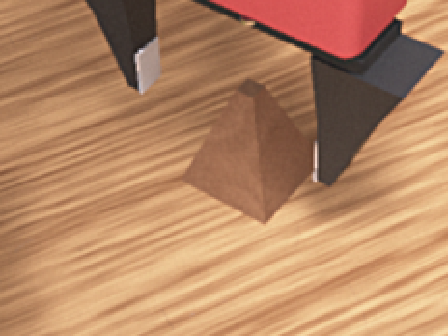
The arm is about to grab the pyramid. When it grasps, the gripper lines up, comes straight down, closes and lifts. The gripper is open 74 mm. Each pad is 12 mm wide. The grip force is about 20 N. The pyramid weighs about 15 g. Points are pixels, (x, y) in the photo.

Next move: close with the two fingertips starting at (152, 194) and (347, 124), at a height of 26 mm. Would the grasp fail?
Yes.
